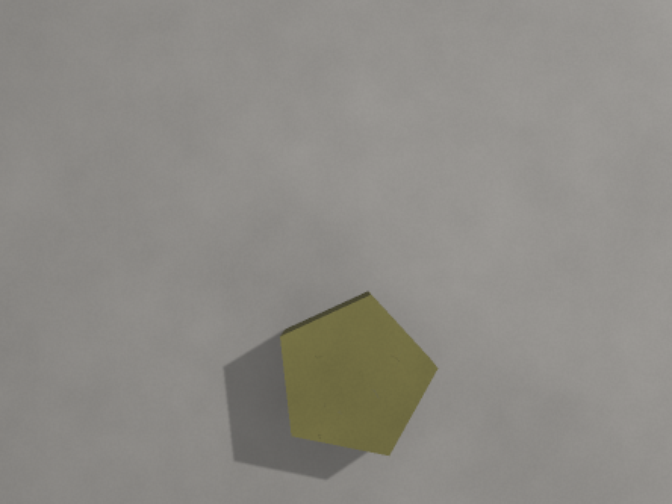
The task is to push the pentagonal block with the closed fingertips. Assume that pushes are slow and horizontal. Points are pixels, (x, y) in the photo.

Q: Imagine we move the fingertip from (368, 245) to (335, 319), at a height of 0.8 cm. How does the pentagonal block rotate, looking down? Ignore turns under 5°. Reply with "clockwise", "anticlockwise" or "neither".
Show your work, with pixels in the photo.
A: In the photo, it goes mostly down.
The center of mass is at (353, 373).
The push's line passes left of the center of mass.
Pushing down, left of the center of mass, turns it counterclockwise.
Answer: anticlockwise
